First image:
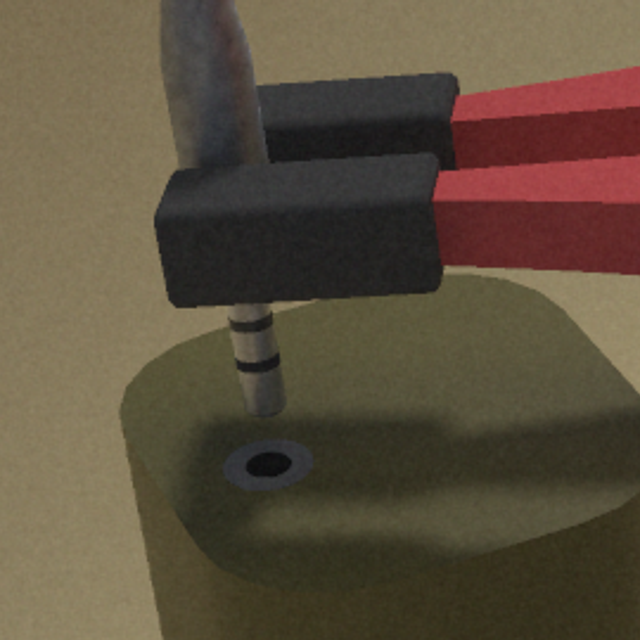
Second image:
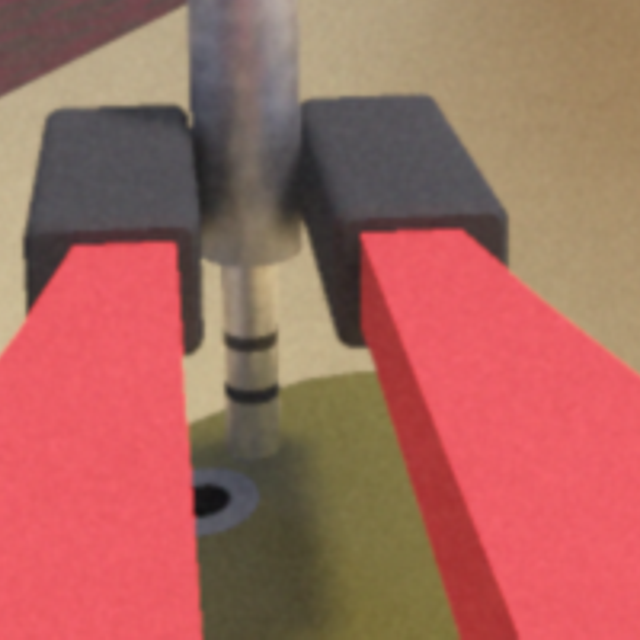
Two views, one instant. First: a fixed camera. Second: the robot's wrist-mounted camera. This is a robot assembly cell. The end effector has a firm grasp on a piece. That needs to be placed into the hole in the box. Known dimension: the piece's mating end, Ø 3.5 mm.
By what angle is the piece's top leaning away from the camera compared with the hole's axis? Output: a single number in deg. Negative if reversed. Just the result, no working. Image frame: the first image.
6
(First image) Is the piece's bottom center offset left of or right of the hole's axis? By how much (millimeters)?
Right, 0.5 mm
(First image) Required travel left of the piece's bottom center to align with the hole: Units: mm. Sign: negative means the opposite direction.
0.5
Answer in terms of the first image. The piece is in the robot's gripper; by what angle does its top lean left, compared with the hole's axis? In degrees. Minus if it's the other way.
1
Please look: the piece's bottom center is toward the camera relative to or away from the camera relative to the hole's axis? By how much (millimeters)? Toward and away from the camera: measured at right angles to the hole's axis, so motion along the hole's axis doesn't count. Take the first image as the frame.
Away, 3.6 mm
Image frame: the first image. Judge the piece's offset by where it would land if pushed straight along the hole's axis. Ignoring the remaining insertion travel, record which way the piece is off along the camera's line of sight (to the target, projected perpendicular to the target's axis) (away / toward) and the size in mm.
Away, 3.6 mm
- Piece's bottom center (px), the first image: (266, 410)
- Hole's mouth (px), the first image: (268, 465)
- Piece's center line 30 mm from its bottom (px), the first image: (204, 50)
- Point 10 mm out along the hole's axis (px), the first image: (251, 358)
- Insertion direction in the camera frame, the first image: [0.05, 0.74, 0.67]
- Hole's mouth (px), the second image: (202, 501)
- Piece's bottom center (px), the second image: (253, 452)
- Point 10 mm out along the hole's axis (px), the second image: (183, 360)
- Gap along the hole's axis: 2.8 mm
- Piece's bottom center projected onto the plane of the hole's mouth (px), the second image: (258, 491)
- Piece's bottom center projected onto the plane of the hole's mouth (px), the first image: (271, 440)
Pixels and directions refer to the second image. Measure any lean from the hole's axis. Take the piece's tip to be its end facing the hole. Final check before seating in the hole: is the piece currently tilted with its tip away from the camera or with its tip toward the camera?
It is tilted with its tip 2° toward the camera.
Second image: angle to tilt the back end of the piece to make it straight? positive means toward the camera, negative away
+2°
